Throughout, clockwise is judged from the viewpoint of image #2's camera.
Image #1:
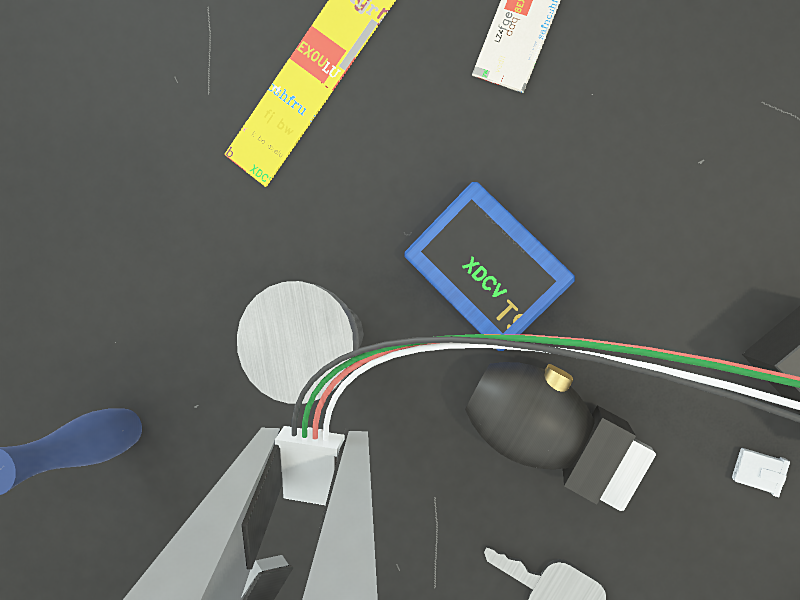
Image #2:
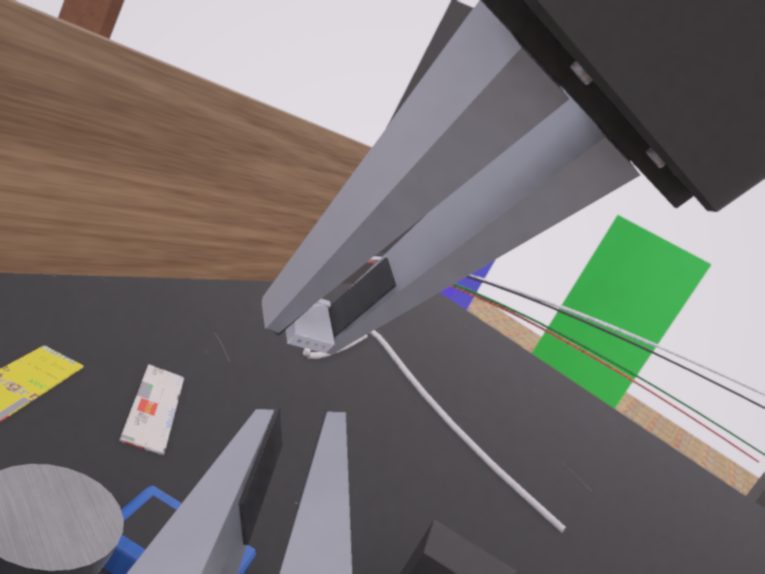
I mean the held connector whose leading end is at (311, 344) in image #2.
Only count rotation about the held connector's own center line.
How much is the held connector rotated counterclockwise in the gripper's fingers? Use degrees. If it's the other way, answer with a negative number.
9

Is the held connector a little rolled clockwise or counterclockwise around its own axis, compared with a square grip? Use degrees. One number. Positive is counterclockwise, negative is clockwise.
9
